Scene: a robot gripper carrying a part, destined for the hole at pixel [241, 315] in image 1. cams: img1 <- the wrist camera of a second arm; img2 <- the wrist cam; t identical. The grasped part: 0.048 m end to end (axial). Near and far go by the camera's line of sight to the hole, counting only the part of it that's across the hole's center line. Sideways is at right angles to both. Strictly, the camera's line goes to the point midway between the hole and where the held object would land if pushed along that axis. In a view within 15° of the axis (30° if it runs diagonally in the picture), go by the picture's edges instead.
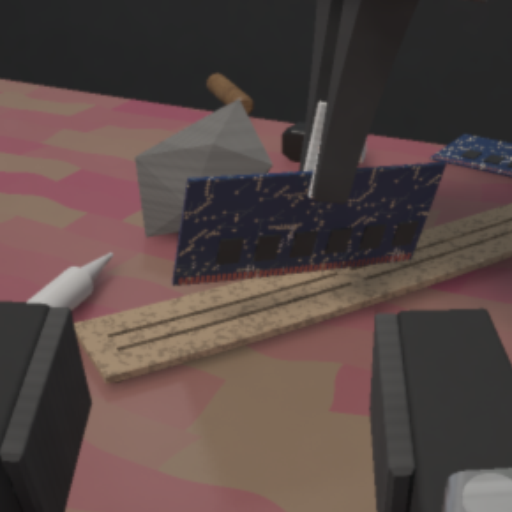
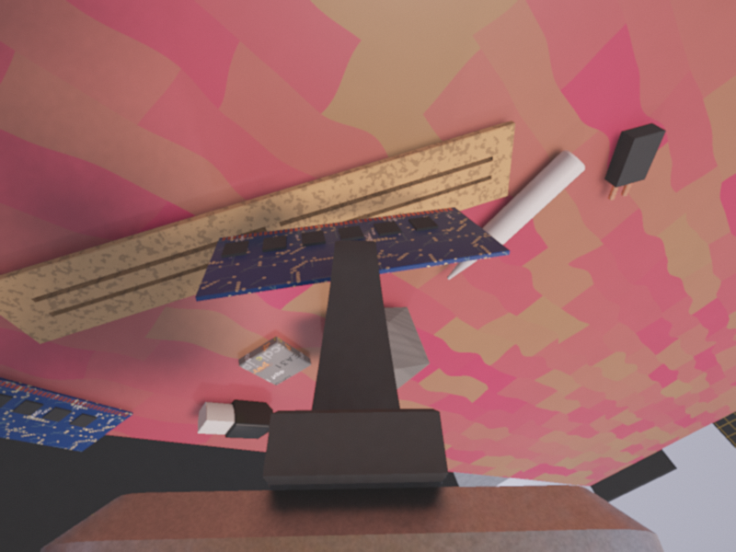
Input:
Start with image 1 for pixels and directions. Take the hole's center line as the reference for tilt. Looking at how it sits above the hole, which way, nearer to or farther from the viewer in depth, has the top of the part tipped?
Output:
Toward the viewer
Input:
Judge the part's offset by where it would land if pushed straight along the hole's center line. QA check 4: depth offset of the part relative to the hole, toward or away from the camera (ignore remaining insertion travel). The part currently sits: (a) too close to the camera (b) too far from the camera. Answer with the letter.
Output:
b
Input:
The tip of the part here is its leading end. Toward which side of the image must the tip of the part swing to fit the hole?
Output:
Right
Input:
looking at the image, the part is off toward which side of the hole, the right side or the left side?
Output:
the right side
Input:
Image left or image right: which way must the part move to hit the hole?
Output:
Image left
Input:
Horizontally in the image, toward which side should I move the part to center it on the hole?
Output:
The left.
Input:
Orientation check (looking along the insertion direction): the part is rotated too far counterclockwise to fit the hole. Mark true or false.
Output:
False
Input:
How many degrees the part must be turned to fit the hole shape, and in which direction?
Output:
9.5° counterclockwise
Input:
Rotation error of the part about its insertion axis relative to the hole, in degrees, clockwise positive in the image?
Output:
+9.5
